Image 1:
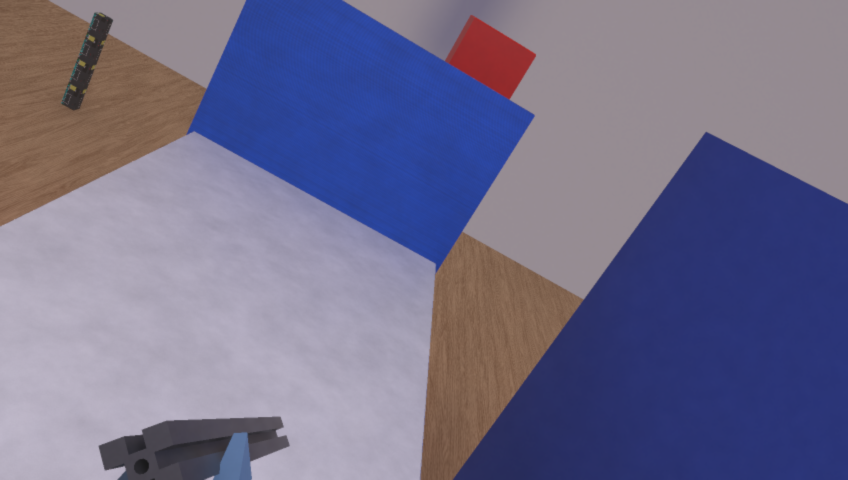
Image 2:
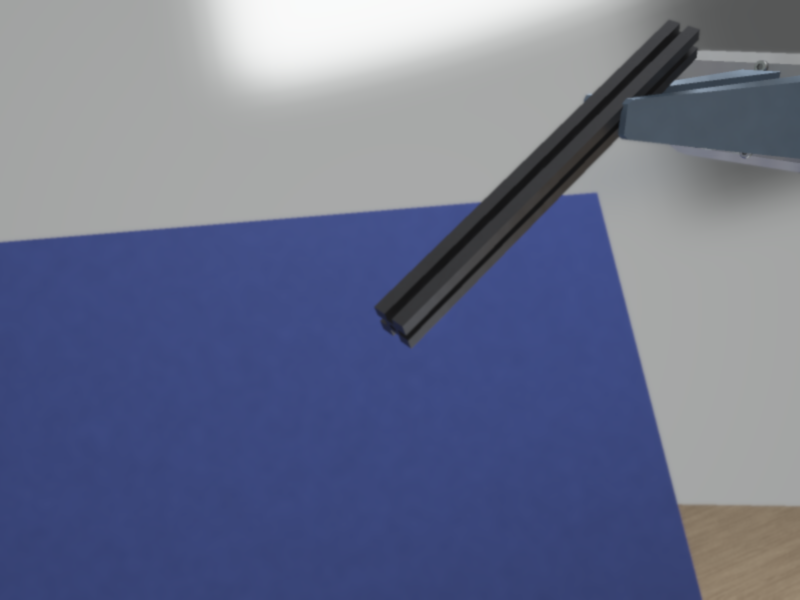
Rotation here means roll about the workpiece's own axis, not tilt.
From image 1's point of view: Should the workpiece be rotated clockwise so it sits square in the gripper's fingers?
Yes
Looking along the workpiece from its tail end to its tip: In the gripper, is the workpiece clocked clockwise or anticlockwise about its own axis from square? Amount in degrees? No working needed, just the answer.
20 degrees anticlockwise
